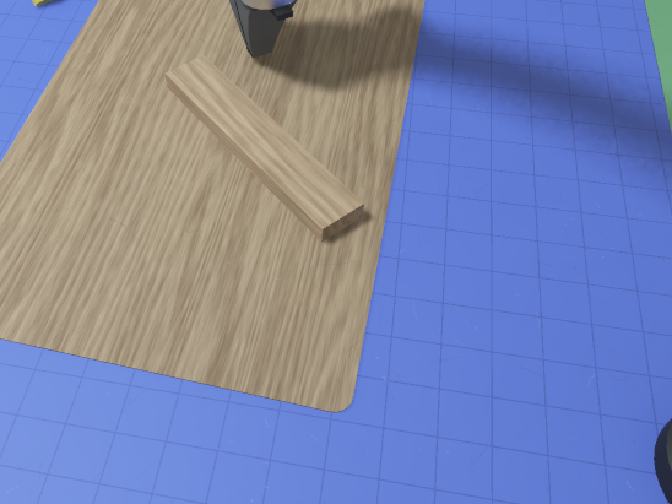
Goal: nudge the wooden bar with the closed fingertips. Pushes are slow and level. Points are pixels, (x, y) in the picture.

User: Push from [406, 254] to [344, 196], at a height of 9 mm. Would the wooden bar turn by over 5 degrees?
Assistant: No.
